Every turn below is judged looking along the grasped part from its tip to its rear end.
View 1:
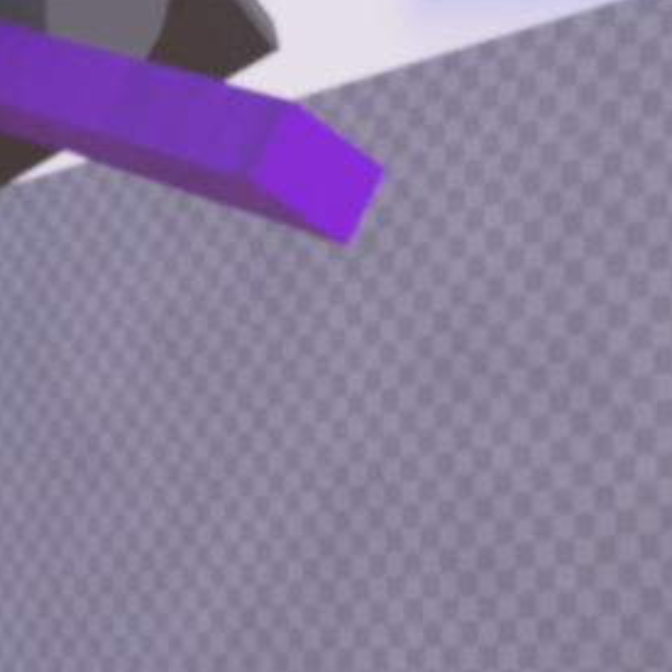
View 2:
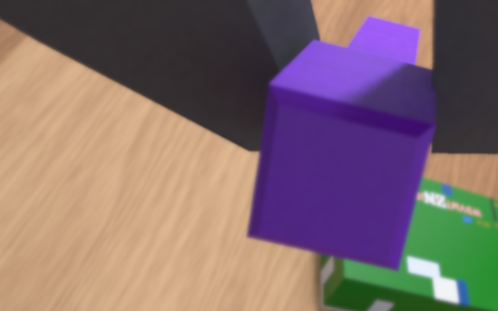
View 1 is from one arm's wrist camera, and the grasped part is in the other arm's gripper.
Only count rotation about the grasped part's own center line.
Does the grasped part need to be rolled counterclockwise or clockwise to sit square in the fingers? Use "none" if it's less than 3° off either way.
Clockwise

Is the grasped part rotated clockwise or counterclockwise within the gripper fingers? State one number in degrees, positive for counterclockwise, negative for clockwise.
13

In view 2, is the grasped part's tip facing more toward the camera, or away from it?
Away
